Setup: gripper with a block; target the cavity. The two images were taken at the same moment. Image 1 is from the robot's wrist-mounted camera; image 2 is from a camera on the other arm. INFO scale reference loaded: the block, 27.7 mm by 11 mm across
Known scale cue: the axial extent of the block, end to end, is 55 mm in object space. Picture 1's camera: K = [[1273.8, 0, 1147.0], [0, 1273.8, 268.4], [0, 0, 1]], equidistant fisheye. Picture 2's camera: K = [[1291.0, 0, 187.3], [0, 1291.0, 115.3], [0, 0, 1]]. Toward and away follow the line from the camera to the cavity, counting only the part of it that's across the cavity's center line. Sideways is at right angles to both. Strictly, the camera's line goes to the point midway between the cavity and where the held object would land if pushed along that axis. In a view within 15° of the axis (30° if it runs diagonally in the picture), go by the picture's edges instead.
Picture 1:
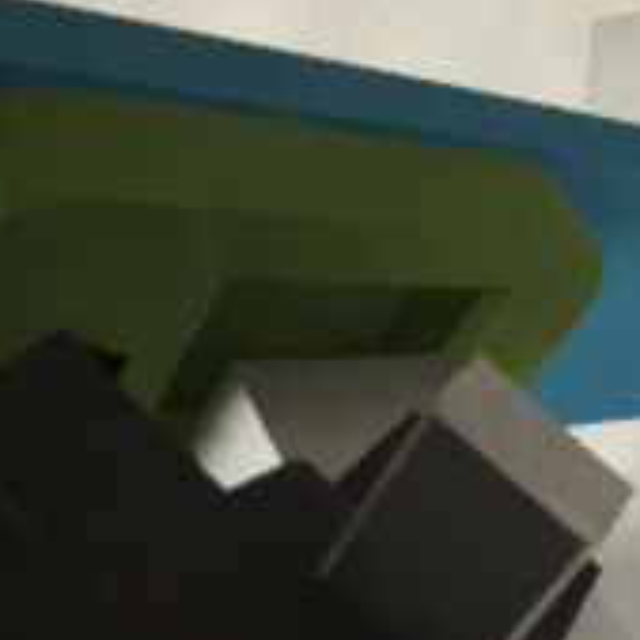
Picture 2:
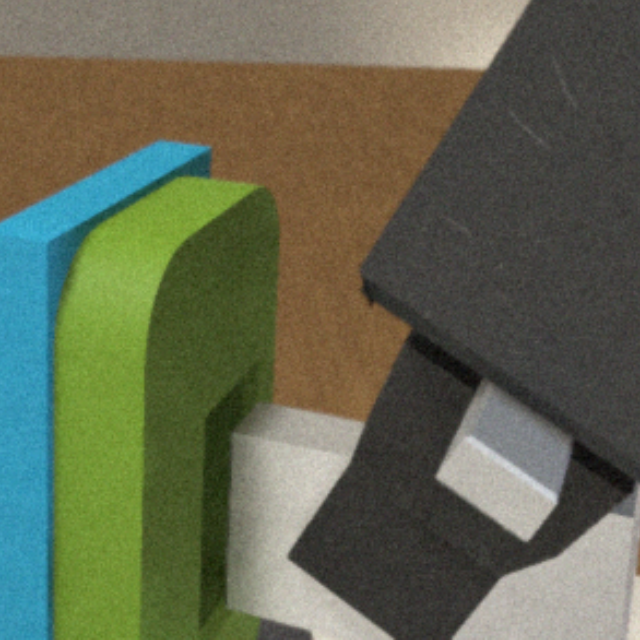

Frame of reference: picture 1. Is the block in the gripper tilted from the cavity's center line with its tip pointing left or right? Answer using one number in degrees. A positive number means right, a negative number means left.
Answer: 0
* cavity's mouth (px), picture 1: (333, 360)
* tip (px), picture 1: (316, 389)
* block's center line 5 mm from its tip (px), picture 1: (338, 429)
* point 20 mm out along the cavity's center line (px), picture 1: (424, 520)
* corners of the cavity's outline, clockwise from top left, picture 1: (230, 294), (494, 299), (414, 411), (159, 429)
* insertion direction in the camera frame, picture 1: [-0.66, -0.72, 0.20]
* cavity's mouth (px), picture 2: (229, 507)
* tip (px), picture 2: (238, 502)
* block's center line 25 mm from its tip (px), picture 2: (405, 542)
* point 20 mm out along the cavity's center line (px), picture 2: (359, 538)
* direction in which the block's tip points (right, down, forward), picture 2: [-0.92, -0.11, 0.37]
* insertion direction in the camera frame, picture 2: [-0.92, -0.11, 0.37]
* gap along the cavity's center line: 2.1 mm
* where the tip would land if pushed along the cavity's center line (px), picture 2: (224, 499)
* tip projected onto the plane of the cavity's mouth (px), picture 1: (308, 373)

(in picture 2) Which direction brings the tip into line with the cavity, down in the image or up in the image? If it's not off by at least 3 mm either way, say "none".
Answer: none
